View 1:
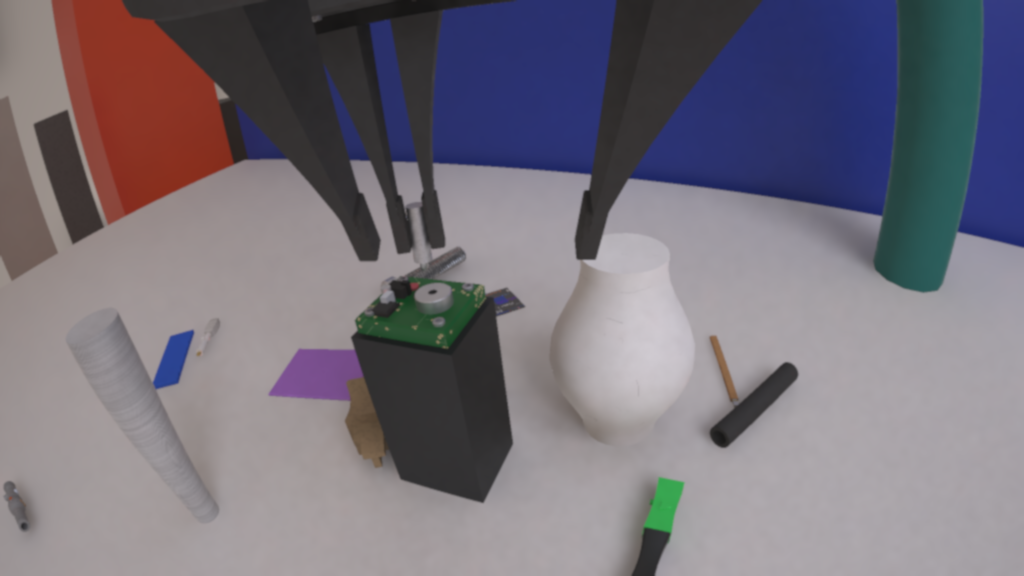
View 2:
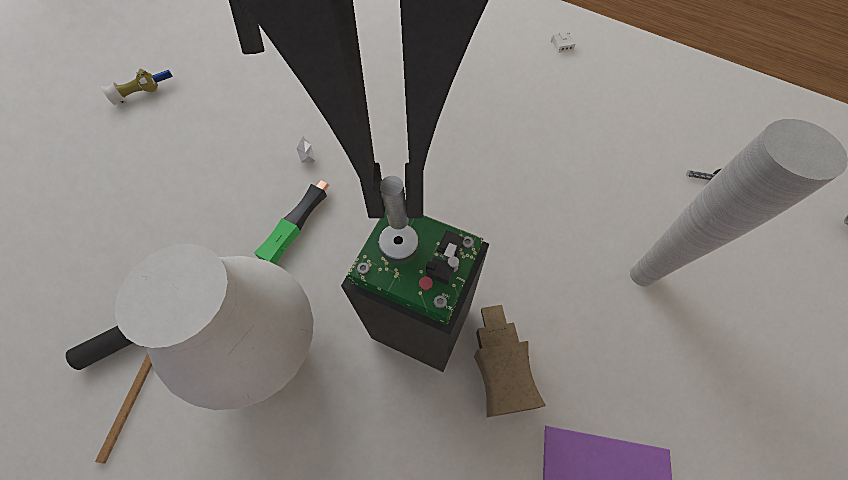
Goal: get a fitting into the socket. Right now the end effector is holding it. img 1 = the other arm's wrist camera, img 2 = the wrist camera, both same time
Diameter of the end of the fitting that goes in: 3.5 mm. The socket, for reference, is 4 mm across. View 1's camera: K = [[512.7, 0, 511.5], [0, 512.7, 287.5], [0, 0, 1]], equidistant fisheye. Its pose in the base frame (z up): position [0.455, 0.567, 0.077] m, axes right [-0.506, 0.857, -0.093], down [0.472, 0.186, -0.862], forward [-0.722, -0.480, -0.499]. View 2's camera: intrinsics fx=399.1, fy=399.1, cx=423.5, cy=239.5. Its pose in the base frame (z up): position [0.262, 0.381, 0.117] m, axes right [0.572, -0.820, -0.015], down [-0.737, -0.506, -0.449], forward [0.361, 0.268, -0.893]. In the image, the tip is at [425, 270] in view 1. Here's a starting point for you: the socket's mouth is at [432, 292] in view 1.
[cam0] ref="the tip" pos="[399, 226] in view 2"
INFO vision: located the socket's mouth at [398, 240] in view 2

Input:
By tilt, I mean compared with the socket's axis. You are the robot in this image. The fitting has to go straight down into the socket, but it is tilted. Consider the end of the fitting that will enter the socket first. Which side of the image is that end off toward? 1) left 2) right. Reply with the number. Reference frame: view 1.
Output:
1
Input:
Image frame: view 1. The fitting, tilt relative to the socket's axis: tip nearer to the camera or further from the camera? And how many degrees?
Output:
nearer, 1°
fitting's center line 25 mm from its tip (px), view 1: [416, 214]
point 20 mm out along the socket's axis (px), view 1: [424, 250]
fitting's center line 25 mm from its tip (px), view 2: [392, 192]
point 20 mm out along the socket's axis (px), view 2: [394, 215]
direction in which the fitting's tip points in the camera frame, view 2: [0.04, 0.42, 0.91]
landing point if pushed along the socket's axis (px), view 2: [401, 239]
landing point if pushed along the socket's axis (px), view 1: [429, 293]
